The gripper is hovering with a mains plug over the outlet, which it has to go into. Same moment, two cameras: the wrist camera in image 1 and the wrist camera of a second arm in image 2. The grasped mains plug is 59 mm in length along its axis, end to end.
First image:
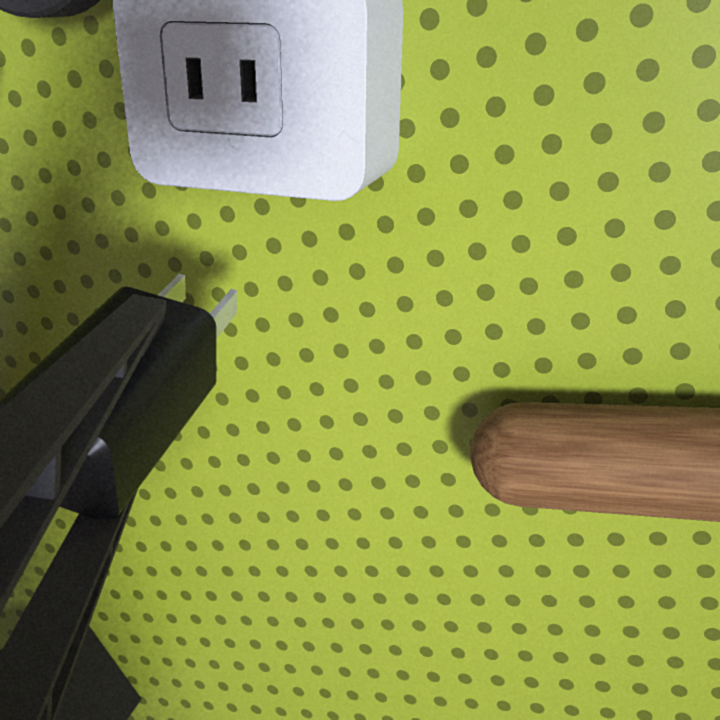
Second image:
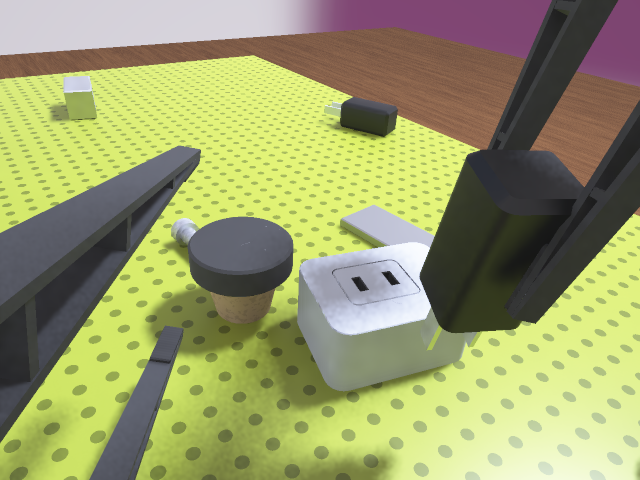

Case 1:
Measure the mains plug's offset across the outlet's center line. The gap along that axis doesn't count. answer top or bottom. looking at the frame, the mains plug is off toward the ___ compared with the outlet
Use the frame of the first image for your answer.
bottom

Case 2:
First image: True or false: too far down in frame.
True

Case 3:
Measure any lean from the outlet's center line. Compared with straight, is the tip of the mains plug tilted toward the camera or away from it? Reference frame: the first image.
The tip is tilted 4.4° toward the camera.

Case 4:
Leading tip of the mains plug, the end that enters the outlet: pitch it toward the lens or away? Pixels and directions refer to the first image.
Away

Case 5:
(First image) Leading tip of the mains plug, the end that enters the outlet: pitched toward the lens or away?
Toward the lens

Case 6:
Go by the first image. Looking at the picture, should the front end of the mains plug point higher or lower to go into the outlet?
lower

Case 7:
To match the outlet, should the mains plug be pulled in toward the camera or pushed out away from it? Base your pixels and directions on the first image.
Pulled in

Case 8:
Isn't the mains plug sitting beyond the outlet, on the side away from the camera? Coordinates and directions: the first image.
Yes

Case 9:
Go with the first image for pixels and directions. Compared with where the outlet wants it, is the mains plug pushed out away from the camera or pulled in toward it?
Pushed out

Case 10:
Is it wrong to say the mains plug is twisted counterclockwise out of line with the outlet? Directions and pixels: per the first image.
Yes
